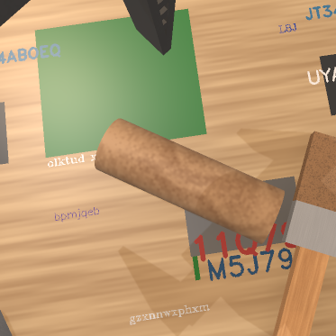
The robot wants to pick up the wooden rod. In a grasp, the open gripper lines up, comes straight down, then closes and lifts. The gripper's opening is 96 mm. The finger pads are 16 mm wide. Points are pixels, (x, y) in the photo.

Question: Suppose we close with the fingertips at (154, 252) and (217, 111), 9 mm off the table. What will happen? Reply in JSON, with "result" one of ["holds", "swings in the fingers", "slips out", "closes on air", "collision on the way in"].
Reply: {"result": "holds"}
